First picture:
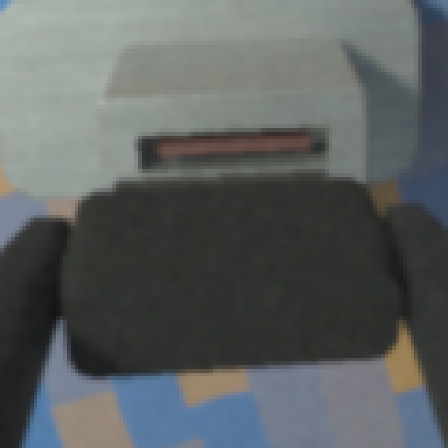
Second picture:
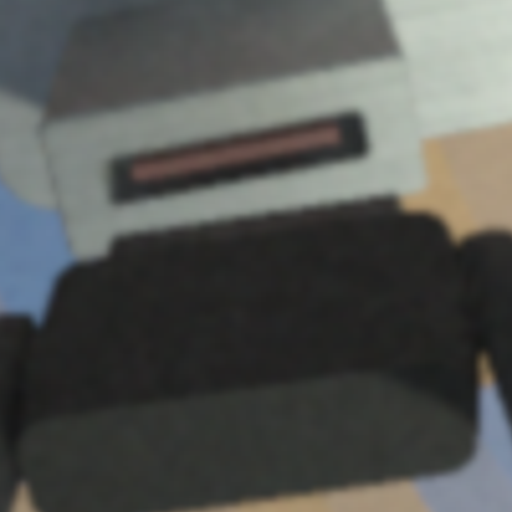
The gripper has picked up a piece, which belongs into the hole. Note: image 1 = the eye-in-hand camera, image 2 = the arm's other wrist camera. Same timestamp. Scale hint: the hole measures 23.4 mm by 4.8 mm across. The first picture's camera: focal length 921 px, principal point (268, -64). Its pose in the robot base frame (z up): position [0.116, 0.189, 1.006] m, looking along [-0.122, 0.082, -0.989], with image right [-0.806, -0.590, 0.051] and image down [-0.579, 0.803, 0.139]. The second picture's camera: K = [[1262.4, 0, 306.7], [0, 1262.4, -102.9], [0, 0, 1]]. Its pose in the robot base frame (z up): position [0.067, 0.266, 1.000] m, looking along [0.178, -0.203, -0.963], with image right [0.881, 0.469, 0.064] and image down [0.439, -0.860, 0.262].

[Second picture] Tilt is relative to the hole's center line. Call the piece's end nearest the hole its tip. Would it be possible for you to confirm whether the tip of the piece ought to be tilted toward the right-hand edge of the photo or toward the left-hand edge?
It ought to be tilted toward the left-hand edge.
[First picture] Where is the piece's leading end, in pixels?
(222, 191)
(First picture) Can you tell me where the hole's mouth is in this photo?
(235, 149)
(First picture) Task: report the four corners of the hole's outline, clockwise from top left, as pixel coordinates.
(136, 135), (331, 125), (332, 163), (138, 173)
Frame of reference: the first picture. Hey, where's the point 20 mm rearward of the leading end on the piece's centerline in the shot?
(233, 294)
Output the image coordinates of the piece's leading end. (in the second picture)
(258, 235)
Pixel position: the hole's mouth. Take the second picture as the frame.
(236, 158)
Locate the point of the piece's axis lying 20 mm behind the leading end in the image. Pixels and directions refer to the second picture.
(251, 398)
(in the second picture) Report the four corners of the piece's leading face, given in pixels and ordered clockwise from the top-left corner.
(107, 233), (400, 189), (408, 238), (118, 281)
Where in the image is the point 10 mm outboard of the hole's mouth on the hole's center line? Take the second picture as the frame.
(237, 216)
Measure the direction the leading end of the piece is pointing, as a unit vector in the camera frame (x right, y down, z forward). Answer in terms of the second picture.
[-0.02, -0.24, 0.97]
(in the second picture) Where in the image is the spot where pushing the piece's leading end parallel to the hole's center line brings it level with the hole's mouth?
(254, 158)
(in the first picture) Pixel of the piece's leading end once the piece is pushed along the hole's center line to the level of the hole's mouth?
(222, 147)
